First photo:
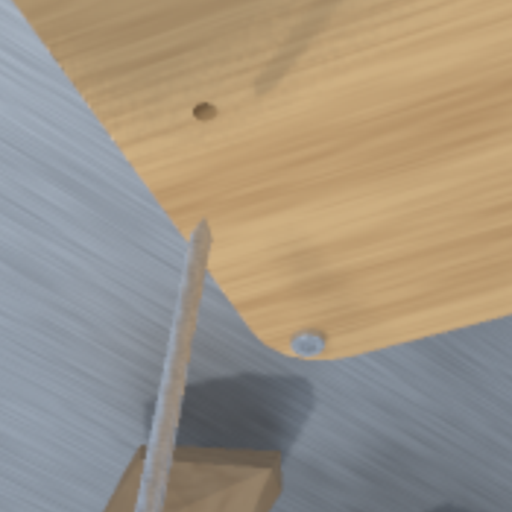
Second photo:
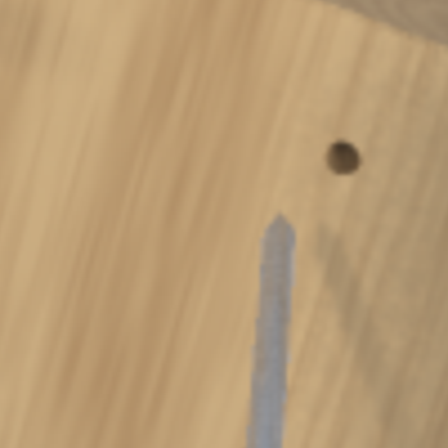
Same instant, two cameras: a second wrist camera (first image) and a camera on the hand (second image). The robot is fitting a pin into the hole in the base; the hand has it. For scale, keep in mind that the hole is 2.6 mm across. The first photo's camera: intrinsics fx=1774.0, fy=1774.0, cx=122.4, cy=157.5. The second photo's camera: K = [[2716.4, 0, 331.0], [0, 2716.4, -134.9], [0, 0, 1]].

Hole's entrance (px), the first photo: [205, 112]
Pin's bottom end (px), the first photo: [204, 218]
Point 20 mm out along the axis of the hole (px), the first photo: [203, 264]
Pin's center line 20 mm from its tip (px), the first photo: [179, 351]
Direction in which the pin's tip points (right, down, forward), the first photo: [0.15, -0.55, 0.82]
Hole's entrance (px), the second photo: [342, 158]
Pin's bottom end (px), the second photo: [280, 214]
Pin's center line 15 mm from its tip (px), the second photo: [273, 320]
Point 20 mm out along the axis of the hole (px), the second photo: [266, 263]
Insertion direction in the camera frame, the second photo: [0.25, -0.24, 0.94]
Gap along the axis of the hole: 13 mm
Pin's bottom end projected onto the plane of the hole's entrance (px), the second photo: [330, 147]
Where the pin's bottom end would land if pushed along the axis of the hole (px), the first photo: [205, 119]
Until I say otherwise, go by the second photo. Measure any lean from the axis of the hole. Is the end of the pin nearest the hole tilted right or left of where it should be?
left
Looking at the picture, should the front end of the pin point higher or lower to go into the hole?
lower
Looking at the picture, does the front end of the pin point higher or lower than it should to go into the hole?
higher
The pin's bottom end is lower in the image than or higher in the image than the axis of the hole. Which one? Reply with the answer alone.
Higher
